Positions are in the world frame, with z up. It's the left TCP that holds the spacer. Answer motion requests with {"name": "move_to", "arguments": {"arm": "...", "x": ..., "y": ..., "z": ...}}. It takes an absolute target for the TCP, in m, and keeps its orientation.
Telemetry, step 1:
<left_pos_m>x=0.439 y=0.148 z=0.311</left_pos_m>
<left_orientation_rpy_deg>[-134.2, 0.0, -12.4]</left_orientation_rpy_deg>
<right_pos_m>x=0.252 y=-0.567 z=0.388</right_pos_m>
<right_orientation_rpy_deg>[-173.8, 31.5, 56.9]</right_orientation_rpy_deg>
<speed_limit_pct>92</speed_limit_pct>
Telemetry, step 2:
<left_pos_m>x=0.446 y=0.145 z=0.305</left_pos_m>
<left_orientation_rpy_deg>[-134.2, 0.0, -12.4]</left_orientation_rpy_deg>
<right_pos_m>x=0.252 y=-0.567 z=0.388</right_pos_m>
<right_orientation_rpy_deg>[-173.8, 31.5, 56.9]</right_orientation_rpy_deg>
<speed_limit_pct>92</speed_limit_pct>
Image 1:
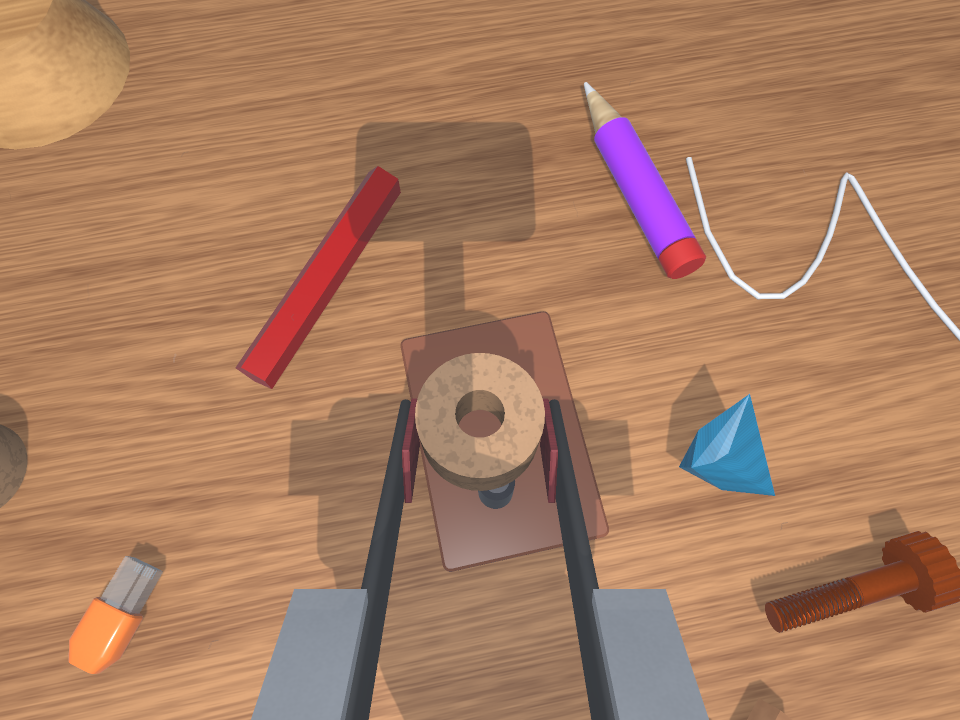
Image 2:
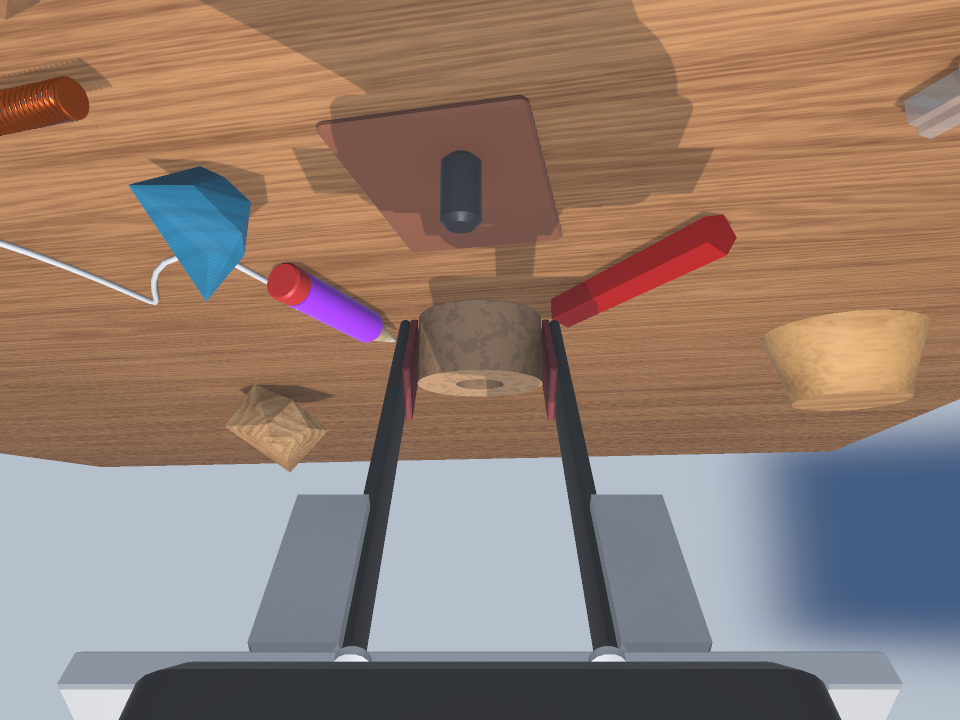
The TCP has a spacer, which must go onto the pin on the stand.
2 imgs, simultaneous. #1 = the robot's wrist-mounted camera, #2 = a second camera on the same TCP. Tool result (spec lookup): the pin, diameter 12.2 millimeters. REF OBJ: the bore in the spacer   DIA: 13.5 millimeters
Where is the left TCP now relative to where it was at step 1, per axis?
x=0.007 y=-0.003 z=-0.006
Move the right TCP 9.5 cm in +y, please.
{"name": "move_to", "arguments": {"arm": "right", "x": 0.252, "y": -0.472, "z": 0.388}}
